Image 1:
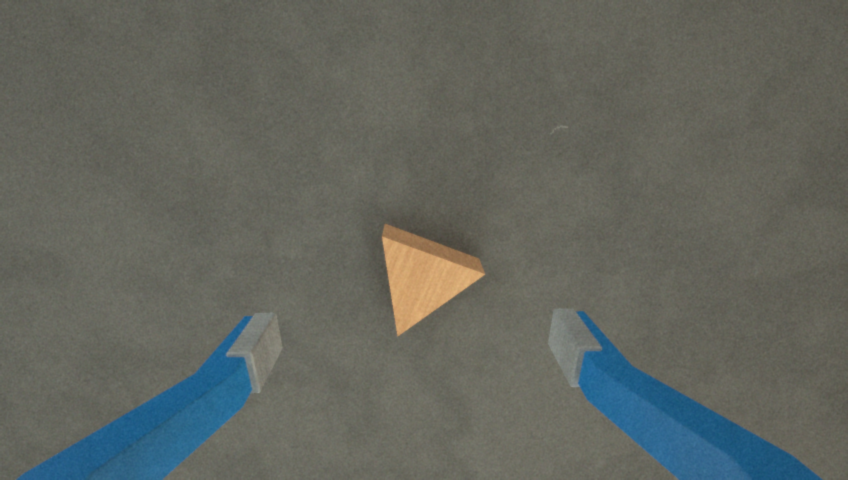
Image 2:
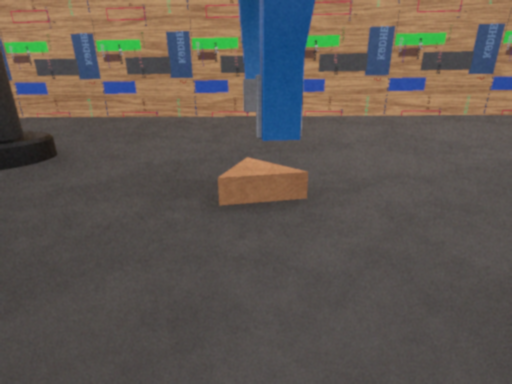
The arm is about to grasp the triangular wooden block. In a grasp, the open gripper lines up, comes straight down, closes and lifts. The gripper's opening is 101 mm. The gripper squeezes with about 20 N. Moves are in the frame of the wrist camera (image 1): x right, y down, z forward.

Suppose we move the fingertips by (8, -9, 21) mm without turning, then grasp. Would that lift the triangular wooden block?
No
